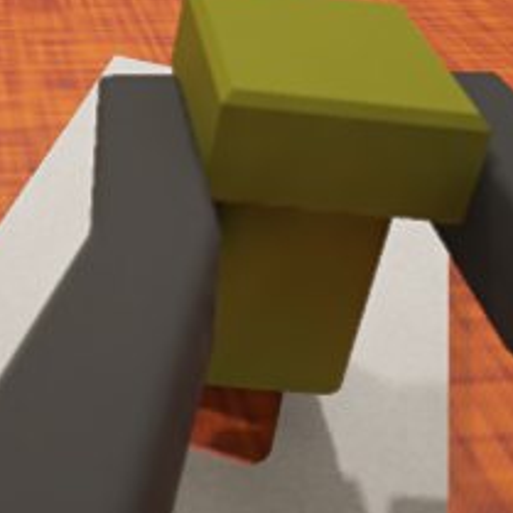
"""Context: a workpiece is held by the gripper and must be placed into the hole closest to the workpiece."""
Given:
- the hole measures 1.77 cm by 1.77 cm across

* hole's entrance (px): (197, 382)
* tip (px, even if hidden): (250, 334)
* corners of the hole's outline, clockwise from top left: (139, 306), (292, 350), (267, 474), (93, 416)
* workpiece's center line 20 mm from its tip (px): (289, 179)
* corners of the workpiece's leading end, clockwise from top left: (173, 280), (302, 292), (336, 396), (190, 383)
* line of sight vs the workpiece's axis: 49°
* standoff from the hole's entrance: 5 mm
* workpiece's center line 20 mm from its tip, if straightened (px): (275, 175)
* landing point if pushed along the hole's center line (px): (243, 373)
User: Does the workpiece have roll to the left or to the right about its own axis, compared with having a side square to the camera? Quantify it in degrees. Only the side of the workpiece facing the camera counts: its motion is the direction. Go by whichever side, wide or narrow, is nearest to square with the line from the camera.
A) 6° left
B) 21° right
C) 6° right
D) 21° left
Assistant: B
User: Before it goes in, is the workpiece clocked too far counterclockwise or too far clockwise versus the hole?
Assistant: counterclockwise
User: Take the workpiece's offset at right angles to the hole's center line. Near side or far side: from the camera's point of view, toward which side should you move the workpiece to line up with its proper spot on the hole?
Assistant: Near side
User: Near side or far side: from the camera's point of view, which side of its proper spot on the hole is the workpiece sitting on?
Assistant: Far side
